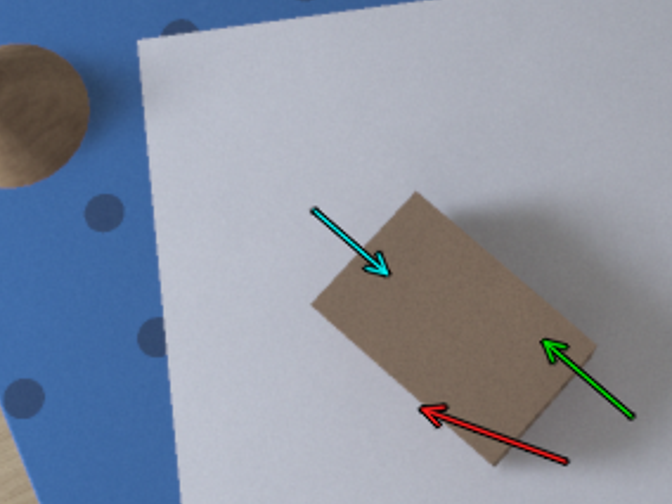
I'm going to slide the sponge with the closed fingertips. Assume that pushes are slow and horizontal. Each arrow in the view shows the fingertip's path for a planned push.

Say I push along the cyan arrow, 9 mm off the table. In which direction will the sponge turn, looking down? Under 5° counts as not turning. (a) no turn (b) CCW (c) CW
a
